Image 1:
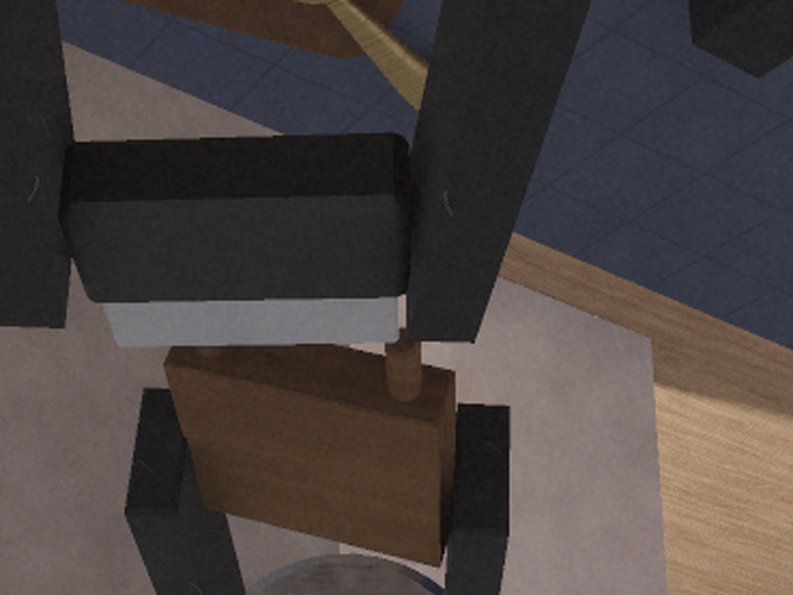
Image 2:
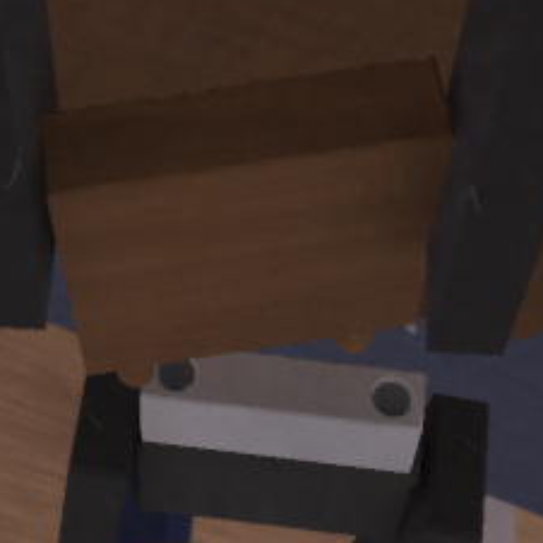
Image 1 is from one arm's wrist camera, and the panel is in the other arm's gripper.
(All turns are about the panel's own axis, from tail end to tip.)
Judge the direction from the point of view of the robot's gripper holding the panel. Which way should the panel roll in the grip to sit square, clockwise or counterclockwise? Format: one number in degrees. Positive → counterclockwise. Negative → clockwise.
-12
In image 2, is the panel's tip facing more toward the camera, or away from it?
Away
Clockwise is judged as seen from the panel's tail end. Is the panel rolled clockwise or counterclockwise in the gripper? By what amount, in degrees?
12° counterclockwise
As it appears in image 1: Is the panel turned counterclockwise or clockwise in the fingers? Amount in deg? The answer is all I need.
12° clockwise
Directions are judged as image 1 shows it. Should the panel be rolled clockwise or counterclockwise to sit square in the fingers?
Counterclockwise
